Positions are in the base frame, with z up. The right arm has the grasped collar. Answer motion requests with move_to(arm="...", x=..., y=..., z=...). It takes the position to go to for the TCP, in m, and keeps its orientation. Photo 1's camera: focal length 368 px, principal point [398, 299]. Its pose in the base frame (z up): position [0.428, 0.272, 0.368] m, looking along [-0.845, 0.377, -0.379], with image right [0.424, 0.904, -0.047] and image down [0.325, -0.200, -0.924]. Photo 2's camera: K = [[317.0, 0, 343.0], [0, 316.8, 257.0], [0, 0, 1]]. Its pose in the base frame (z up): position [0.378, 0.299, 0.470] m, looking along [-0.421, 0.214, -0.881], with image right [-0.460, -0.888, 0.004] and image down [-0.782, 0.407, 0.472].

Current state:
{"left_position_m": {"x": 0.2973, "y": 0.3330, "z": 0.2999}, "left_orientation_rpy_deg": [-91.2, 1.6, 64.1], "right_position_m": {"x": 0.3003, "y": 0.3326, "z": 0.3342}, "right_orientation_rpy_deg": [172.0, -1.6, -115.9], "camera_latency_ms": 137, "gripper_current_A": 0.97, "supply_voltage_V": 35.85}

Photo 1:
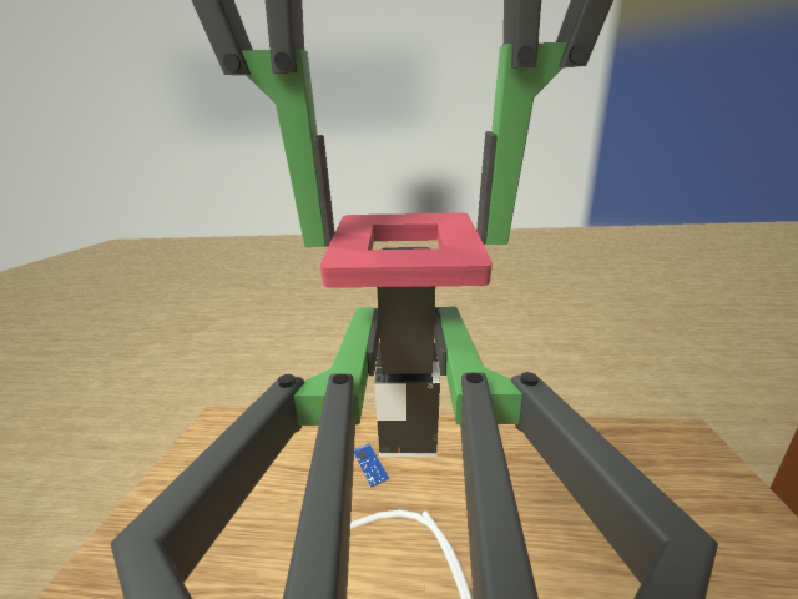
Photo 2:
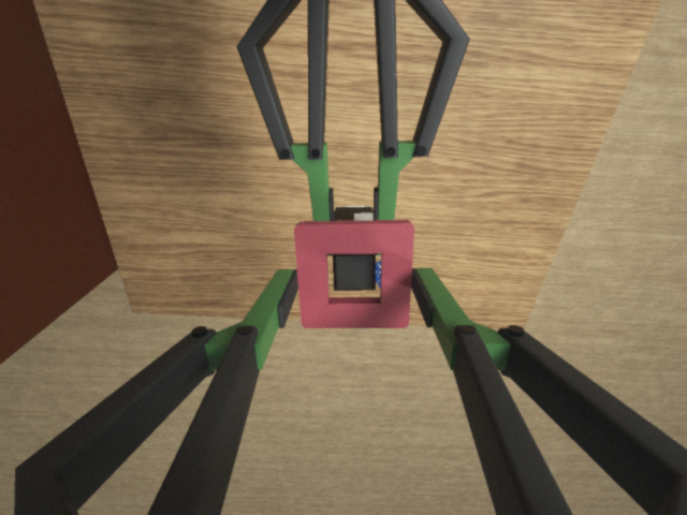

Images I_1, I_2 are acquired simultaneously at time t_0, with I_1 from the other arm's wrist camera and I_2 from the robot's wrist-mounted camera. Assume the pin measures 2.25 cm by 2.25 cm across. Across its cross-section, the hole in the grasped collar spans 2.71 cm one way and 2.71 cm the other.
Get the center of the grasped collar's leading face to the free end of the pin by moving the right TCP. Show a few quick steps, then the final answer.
Now at {"x": 0.3003, "y": 0.3326, "z": 0.3342}
Move by {"x": -0.0002, "y": 0.0000, "z": -0.0012}
x: 0.3003 - 0.0002 = 0.3001
y: 0.3326 + 0.0000 = 0.3326
z: 0.3342 - 0.0012 = 0.3330
=> move_to(arm="right", x=0.3001, y=0.3326, z=0.3330)
